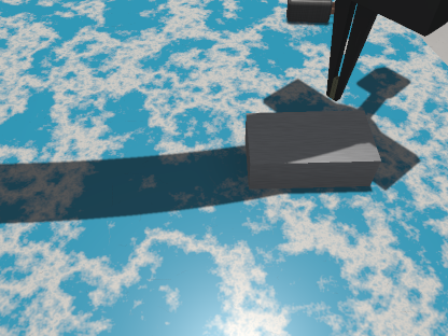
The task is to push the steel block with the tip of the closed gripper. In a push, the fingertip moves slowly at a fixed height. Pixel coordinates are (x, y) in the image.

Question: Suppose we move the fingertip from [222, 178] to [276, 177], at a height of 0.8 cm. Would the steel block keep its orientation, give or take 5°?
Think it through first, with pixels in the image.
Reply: In the image, it goes mostly right.
The center of mass is at [307, 149]. Projected to the push's height, it's at [306, 155].
The push's line passes below the center of mass.
Pushing right, below the center of mass, turns it counterclockwise.
Answer: No.
